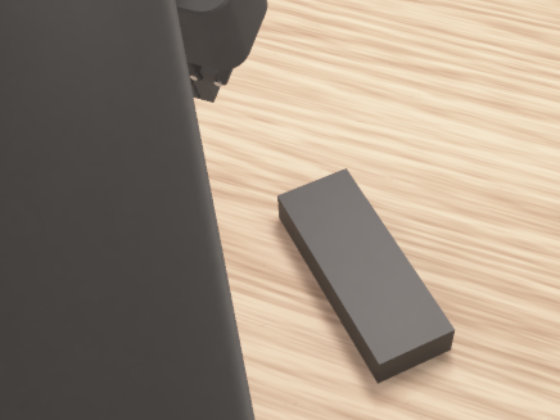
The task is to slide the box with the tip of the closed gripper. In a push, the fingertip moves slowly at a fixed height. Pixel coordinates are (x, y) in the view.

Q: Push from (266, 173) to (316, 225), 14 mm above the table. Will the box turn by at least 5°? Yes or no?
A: No
